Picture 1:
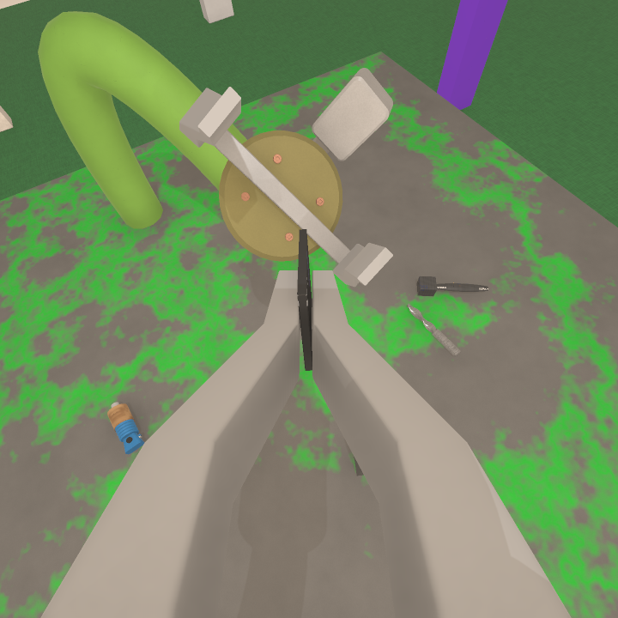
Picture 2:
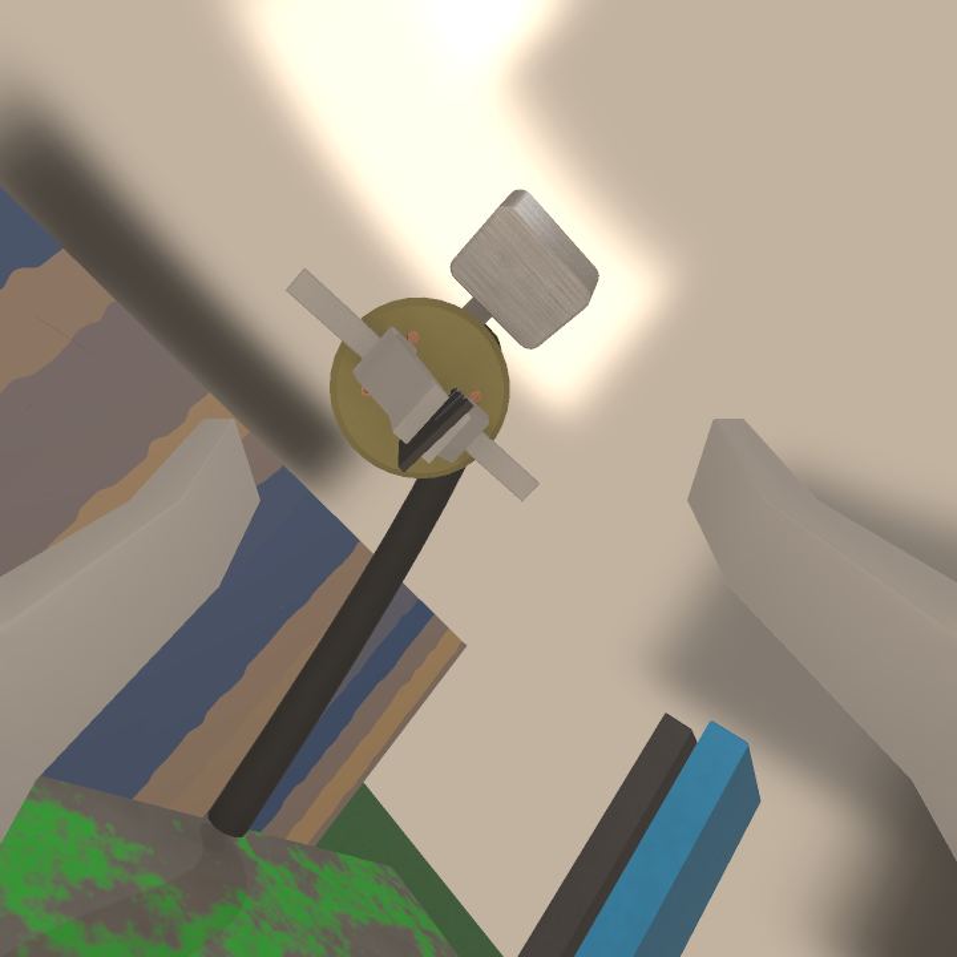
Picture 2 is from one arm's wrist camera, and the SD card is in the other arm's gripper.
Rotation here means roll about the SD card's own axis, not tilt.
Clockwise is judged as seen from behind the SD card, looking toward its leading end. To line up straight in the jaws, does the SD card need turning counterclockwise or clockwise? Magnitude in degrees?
clockwise, 4 degrees
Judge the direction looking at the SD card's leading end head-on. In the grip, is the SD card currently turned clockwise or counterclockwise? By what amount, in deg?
clockwise, 4 degrees
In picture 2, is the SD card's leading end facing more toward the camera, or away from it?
toward
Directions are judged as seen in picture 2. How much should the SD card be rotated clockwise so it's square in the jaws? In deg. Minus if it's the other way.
-4
